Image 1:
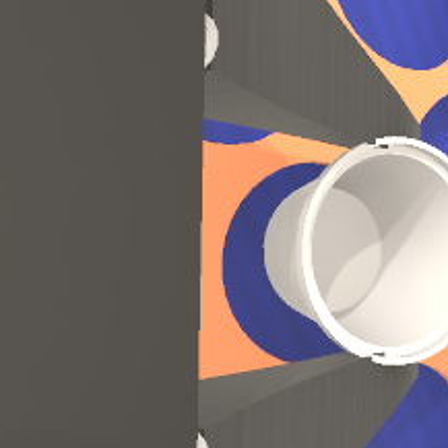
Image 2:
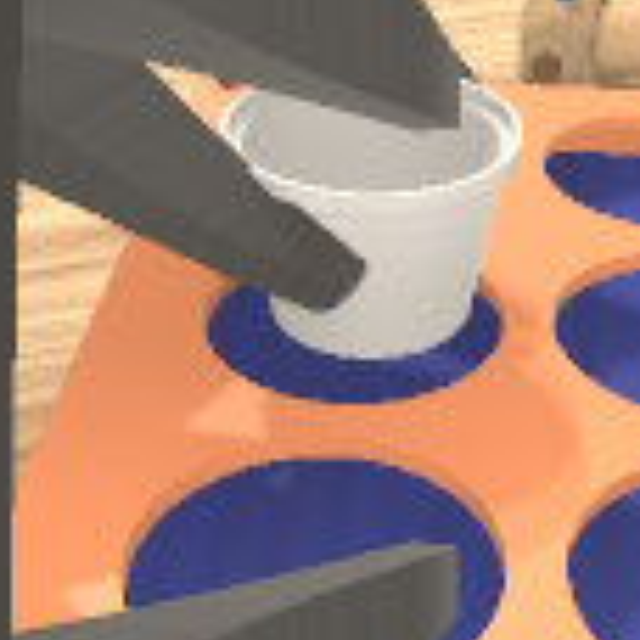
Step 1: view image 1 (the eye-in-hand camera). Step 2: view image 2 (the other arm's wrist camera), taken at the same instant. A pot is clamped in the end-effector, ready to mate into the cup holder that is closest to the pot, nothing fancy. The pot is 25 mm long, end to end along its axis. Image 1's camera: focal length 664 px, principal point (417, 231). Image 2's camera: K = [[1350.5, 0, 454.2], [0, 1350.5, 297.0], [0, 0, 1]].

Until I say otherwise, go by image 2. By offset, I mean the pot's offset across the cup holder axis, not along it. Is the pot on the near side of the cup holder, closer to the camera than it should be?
No
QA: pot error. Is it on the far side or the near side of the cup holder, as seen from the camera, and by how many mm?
Far side, 1.7 mm
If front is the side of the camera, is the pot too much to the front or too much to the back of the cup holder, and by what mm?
Too much to the back, 1.7 mm.
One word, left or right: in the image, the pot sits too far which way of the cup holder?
right
